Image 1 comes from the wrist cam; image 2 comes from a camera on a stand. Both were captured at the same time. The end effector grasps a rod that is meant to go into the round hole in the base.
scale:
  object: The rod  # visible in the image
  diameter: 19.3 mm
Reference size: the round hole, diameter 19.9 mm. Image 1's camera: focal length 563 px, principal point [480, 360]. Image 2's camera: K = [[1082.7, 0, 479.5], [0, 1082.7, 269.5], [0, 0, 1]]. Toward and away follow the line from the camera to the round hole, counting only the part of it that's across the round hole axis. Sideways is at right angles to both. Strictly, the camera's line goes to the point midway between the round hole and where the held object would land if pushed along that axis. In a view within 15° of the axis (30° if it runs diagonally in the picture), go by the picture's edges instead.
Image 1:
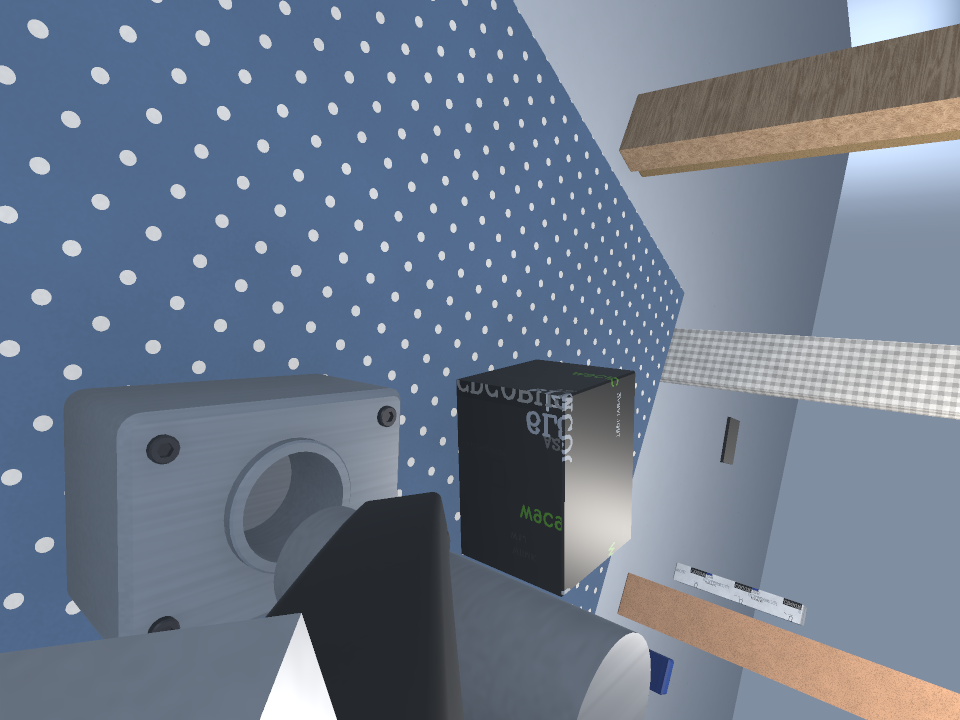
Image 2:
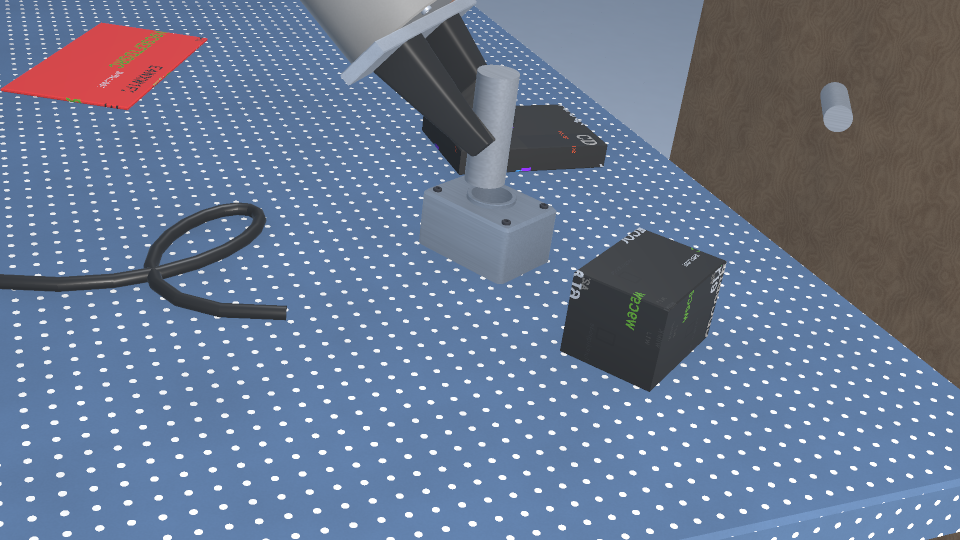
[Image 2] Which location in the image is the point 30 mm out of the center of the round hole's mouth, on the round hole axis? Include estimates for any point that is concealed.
[499, 136]

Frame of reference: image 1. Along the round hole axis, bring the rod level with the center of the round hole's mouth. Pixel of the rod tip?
[296, 545]

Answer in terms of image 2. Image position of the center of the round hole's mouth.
[491, 194]

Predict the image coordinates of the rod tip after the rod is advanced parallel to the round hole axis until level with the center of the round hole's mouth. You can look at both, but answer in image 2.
[482, 197]

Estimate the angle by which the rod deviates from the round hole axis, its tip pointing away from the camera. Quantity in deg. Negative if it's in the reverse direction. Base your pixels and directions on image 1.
0

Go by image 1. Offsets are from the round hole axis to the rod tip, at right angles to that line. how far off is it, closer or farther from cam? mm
farther, 4 mm

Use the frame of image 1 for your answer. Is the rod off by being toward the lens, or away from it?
Away from the lens, 4 mm.

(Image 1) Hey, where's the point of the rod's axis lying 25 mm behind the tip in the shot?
[430, 621]

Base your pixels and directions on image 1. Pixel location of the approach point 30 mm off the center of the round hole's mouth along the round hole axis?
[410, 561]

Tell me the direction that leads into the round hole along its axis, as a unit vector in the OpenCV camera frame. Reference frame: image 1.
[-0.76, -0.10, 0.64]

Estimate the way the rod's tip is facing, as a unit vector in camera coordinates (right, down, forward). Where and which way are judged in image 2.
[-0.12, 0.87, 0.48]

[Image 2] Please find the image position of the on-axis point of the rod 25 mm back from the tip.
[491, 130]

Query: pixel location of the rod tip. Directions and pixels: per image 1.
[326, 562]

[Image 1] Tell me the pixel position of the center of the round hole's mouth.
[296, 506]

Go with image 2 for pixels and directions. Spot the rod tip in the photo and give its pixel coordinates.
[484, 179]

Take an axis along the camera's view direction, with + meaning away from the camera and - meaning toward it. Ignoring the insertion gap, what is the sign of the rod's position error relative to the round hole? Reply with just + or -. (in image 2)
-

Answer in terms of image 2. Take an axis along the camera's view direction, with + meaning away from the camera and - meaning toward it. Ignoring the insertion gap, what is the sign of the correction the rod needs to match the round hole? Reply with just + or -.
+
